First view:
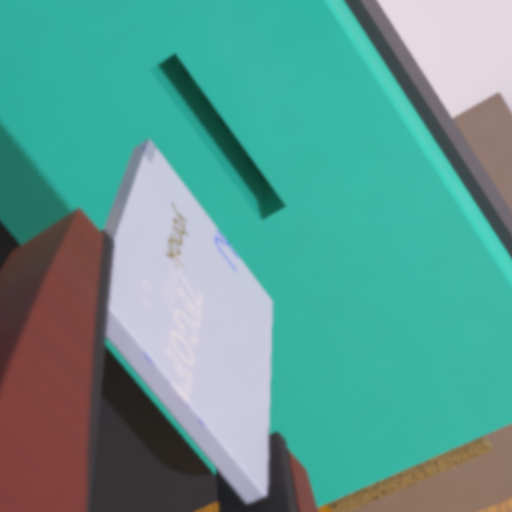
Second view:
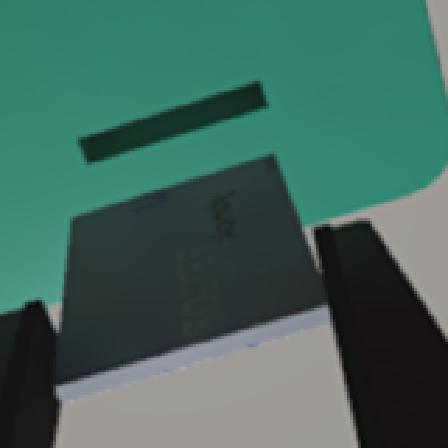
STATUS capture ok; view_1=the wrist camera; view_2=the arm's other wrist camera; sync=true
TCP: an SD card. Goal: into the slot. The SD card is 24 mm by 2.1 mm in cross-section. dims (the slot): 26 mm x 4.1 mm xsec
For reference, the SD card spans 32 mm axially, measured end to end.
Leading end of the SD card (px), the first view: (205, 226)
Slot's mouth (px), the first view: (219, 139)
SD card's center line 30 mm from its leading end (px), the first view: (177, 388)
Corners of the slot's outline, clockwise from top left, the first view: (149, 69), (175, 52), (286, 206), (261, 220)
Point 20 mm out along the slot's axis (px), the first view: (209, 206)
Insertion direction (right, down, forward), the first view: [0.13, -0.45, 0.89]
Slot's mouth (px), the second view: (172, 123)
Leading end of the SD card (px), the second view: (174, 192)
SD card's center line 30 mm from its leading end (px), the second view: (192, 341)
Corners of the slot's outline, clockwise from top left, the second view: (77, 139), (260, 80), (269, 107), (87, 165)
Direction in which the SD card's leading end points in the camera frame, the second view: [-0.03, -0.38, 0.93]
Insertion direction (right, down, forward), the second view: [-0.03, -0.38, 0.93]
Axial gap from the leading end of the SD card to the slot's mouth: 23.3 mm
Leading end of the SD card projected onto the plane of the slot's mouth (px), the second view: (166, 120)
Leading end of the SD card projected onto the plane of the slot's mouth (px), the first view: (218, 146)

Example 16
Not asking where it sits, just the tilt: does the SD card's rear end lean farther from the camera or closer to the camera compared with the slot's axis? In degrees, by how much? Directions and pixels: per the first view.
0 degrees

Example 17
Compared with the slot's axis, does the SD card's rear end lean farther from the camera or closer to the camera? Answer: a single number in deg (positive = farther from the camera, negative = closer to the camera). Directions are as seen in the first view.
0

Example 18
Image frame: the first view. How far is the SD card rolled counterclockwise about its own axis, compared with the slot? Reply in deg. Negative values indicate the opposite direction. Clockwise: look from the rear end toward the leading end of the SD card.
0

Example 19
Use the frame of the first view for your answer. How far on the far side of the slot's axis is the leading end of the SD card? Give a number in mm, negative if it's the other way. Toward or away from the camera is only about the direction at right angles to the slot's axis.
0.9

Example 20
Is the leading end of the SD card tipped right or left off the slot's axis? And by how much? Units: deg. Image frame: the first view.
0 degrees

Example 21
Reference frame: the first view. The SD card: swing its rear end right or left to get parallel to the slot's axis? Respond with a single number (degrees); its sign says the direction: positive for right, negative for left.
0
